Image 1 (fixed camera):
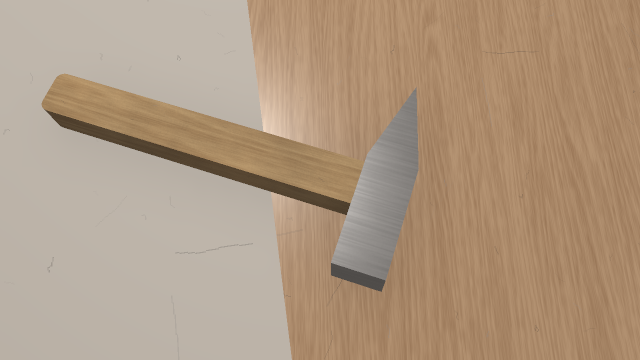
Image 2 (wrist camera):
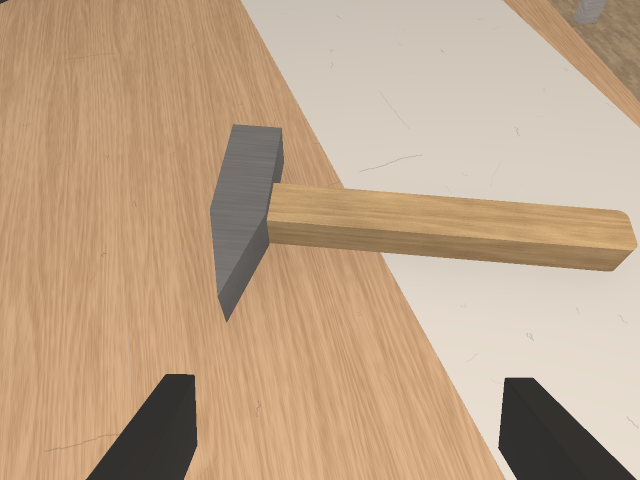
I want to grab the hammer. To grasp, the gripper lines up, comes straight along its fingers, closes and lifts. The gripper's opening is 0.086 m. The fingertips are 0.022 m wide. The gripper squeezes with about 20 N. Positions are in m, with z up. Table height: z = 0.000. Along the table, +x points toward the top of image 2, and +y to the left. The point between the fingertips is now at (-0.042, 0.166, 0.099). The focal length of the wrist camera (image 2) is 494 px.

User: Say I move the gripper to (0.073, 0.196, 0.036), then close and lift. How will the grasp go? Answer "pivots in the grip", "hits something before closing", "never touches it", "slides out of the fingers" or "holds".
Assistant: slides out of the fingers
